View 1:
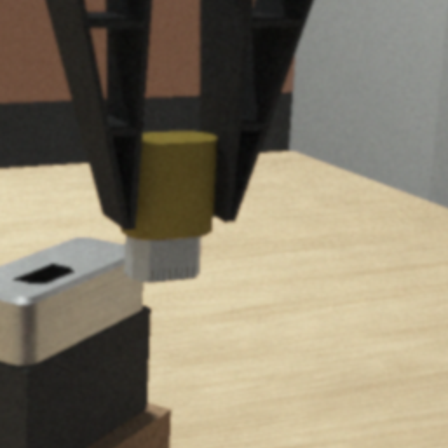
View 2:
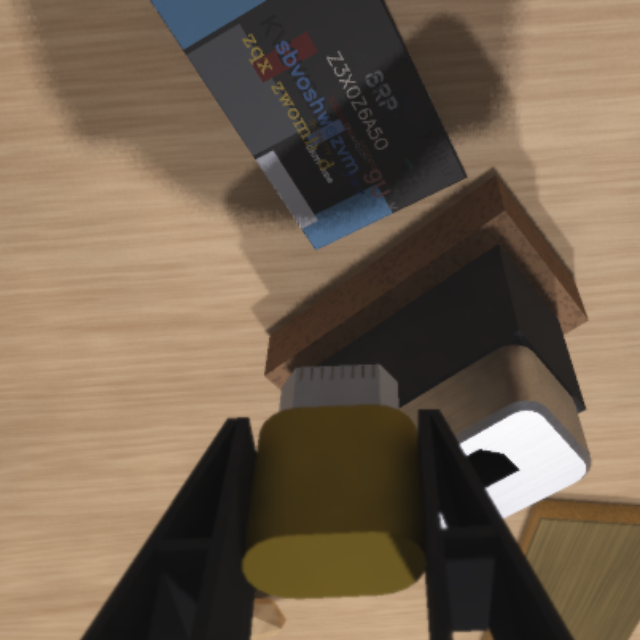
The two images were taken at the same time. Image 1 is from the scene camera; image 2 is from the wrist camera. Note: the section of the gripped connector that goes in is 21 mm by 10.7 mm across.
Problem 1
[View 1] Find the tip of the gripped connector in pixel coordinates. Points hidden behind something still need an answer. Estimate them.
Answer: [165, 276]
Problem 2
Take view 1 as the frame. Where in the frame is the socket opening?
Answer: [46, 274]
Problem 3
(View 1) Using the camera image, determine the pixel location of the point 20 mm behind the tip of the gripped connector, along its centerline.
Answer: [167, 208]
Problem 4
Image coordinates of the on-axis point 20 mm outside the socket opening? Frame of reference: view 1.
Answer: [47, 211]
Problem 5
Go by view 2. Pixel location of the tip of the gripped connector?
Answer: [340, 387]
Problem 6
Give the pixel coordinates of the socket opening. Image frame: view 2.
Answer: [465, 478]
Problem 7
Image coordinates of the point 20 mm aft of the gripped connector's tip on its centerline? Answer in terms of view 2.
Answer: [337, 466]
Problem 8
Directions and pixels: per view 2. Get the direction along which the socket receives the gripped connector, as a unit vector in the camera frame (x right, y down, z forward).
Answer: [-0.03, -0.69, 0.73]
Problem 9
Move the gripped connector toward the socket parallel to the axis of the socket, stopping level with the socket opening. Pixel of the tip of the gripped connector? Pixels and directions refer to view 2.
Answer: [340, 360]
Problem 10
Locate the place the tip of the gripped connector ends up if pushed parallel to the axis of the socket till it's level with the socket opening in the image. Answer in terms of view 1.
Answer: [163, 302]
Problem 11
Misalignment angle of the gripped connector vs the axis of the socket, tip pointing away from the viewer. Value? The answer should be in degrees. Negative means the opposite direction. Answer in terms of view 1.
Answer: 0
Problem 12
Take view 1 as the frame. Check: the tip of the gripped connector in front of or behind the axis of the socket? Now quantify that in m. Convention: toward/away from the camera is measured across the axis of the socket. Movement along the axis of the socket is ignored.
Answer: 0.0231 m in front
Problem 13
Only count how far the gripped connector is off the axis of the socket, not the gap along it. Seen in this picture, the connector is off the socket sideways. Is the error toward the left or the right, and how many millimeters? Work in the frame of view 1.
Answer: Toward the right, 35.0 mm
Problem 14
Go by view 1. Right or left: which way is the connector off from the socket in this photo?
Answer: It's off to the right.
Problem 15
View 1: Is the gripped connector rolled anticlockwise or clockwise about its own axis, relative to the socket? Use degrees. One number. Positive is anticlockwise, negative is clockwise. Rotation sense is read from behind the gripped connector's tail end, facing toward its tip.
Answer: -37
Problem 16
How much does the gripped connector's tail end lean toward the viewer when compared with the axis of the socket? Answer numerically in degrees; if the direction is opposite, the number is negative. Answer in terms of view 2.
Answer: 0
